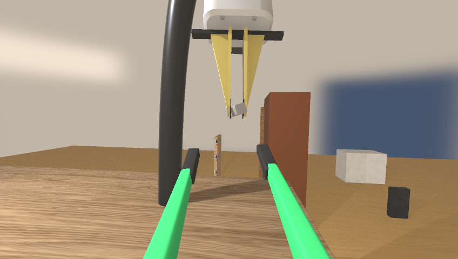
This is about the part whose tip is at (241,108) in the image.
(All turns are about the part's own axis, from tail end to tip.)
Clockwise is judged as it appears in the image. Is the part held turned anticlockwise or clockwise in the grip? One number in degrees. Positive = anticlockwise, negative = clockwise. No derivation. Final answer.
20
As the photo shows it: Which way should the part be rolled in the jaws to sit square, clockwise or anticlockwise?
Clockwise
